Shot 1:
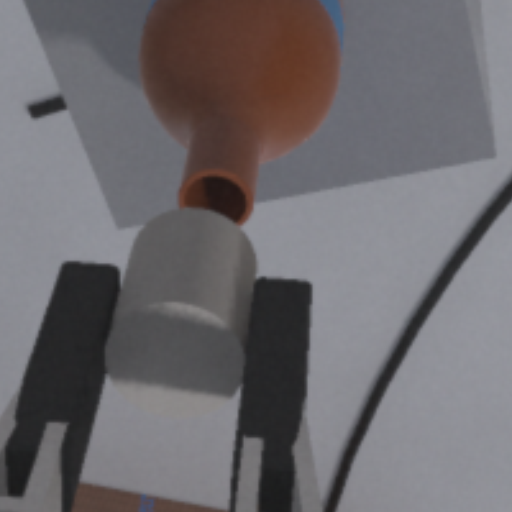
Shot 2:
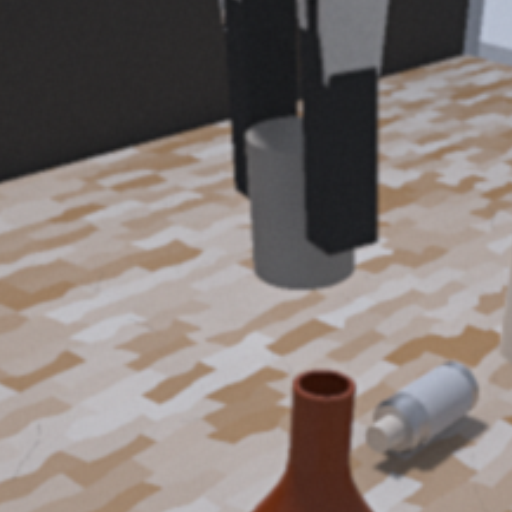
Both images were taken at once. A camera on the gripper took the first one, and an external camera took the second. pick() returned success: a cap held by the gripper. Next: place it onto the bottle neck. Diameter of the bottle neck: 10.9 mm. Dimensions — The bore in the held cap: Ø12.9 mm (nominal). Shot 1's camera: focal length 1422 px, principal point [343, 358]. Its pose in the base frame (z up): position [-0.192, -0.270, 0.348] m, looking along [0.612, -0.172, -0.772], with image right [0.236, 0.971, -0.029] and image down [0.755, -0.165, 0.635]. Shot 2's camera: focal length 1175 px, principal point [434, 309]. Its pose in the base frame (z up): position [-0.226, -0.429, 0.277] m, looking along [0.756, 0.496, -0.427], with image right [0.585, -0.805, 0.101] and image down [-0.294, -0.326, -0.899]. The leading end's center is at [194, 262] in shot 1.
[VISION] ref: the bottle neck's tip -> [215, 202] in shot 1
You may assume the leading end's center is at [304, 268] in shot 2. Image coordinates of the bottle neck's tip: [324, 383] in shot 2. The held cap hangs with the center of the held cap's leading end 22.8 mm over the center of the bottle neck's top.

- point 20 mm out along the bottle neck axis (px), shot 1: [200, 285]
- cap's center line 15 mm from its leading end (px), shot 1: [181, 326]
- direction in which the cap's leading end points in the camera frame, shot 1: [0.01, -0.56, 0.83]
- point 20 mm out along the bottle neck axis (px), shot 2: [331, 277]
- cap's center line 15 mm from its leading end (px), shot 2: [301, 180]
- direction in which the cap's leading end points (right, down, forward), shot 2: [-0.02, 0.88, 0.47]
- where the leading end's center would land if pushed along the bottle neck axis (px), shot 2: [297, 392]
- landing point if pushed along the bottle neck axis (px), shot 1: [211, 167]
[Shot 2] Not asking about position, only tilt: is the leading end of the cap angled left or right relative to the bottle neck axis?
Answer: right
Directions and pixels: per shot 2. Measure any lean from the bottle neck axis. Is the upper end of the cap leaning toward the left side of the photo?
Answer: Yes
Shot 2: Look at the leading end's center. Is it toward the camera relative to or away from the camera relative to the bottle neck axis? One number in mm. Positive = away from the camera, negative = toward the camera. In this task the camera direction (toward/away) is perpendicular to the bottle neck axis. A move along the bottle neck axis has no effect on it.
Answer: -3.6
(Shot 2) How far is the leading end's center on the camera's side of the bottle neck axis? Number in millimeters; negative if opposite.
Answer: +3.6
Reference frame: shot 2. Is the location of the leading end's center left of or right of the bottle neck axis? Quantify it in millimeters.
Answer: left, 4.4 mm
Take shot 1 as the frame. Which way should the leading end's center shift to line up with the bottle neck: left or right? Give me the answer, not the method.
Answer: right
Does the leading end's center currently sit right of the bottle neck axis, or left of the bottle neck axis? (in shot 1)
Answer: left
